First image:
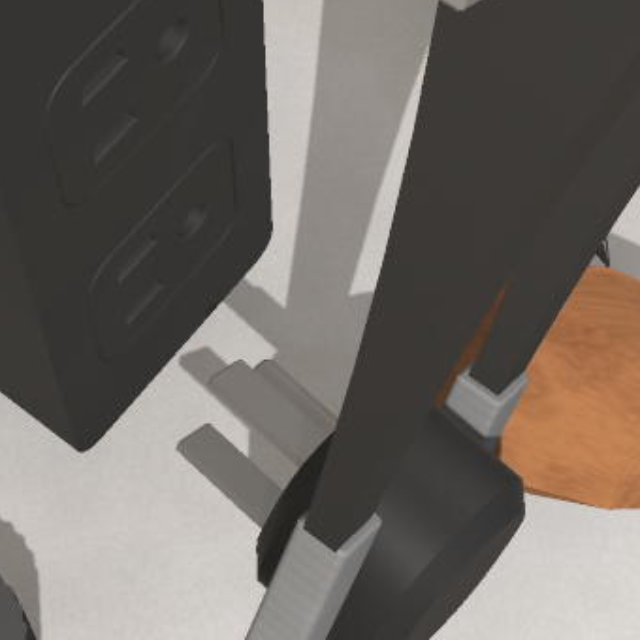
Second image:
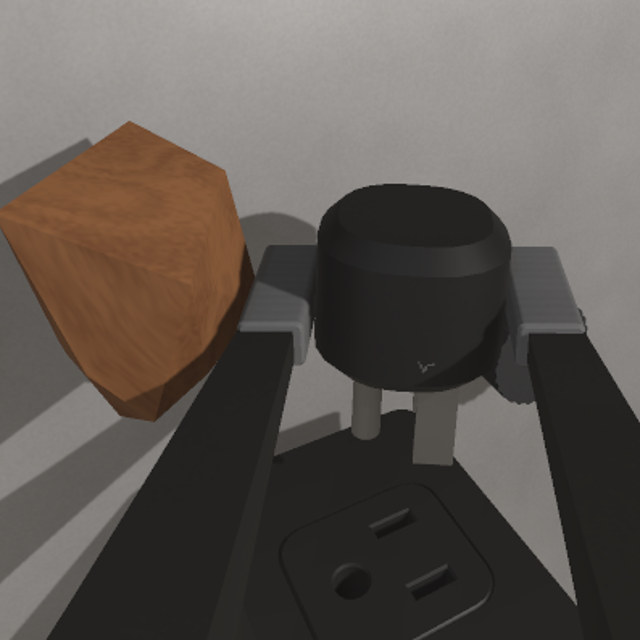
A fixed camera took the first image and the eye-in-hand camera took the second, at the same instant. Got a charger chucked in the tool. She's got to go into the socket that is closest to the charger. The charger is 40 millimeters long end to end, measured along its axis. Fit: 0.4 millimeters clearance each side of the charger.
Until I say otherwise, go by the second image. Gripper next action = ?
Swing the charger's rear end 4° left and 5° toward the camera, pivoting on its tip. Turn it 30° counterclockwise, as seen from its rear end. Move the charger 3 mm left and 11 mm toward the camera. Then push it straight in.

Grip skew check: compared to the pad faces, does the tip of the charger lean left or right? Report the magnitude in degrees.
3° left
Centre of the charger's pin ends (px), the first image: [230, 387]
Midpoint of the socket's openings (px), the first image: [166, 252]
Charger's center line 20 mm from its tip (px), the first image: [341, 487]
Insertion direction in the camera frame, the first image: [-0.78, -0.53, 0.33]
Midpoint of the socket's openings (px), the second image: [384, 564]
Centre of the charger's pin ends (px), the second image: [400, 434]
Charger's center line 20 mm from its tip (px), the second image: [407, 328]
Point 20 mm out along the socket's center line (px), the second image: [382, 467]
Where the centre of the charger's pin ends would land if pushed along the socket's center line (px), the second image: [400, 510]
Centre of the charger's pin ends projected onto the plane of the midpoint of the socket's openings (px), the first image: [134, 318]

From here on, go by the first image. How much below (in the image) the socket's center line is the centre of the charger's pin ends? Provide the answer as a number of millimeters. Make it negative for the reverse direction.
+10

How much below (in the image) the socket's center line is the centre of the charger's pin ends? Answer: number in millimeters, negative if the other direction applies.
+10
